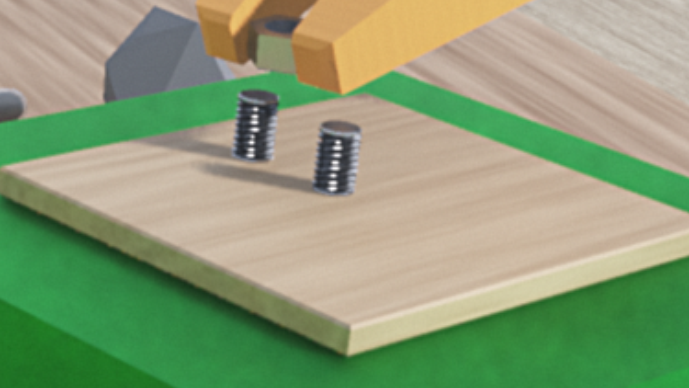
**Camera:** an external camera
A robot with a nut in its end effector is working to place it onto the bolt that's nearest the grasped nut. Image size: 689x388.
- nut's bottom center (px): (284, 62)
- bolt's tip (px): (259, 95)
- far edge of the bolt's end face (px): (259, 89)
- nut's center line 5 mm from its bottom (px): (287, 27)
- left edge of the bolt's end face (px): (238, 92)
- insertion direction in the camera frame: [-0.08, 0.91, 0.41]
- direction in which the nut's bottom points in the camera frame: [-0.04, 0.89, 0.46]
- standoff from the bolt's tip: 3.9 mm
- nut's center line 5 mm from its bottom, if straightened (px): (288, 27)
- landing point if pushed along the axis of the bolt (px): (281, 89)
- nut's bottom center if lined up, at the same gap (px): (262, 67)

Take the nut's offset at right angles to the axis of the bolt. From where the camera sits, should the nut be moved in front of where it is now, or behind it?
in front

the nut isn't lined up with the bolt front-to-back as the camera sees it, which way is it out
back, away from the camera

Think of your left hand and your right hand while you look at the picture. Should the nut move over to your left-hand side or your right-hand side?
It should move over to the left-hand side.

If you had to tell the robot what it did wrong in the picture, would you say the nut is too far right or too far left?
I'd say it's too far right.

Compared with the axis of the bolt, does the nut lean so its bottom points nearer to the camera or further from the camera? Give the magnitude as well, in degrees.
further, 3°

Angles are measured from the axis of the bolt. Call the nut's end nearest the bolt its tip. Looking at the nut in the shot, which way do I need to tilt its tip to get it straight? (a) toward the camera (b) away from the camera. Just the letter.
a

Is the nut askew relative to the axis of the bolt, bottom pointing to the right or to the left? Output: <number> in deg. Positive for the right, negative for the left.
+2
